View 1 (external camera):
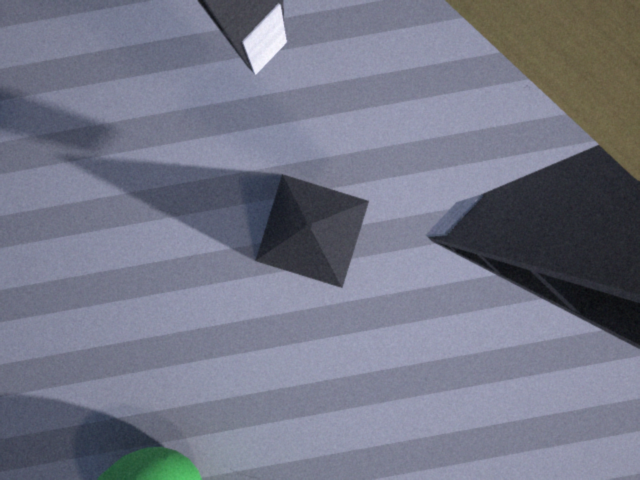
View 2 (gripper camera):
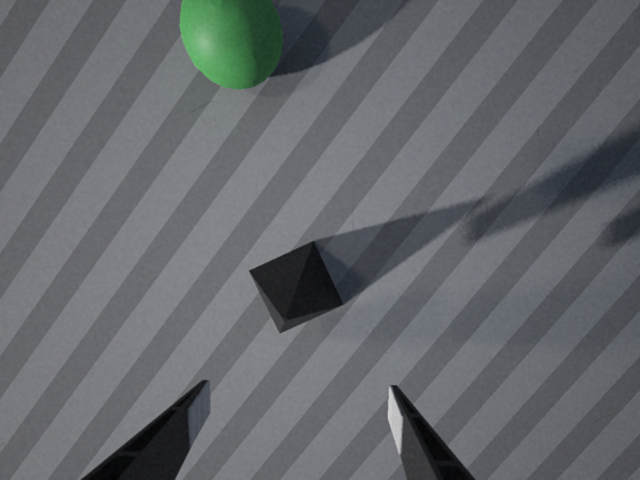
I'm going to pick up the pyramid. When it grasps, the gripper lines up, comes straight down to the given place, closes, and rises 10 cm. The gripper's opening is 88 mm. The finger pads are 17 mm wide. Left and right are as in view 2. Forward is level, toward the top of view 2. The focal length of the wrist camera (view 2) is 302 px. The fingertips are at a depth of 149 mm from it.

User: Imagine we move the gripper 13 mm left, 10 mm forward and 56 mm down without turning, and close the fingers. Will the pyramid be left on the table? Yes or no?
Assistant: Yes
